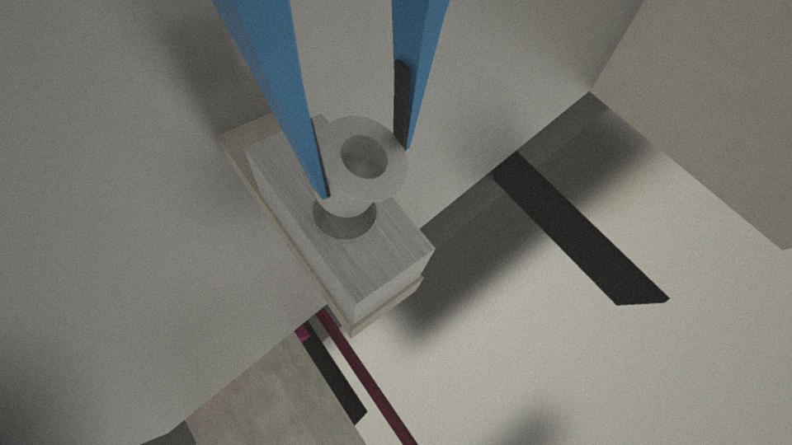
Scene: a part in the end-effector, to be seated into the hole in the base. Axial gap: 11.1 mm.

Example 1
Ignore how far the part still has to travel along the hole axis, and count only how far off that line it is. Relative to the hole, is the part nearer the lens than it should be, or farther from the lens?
Farther
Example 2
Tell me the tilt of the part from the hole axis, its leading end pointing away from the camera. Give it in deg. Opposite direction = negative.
+6
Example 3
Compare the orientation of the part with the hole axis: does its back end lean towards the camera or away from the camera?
Towards
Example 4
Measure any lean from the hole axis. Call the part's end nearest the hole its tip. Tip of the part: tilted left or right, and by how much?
Left by 15°
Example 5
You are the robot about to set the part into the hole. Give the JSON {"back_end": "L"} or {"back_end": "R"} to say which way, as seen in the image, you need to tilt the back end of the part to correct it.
{"back_end": "L"}
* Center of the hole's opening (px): (344, 210)
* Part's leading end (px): (343, 189)
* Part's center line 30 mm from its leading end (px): (363, 158)
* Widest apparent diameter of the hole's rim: 64 px
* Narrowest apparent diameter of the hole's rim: 55 px
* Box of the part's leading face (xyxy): [313, 163, 372, 217]
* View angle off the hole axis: 29 degrees
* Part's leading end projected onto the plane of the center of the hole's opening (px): (343, 201)
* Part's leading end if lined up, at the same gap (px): (345, 199)
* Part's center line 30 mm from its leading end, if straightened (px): (344, 149)
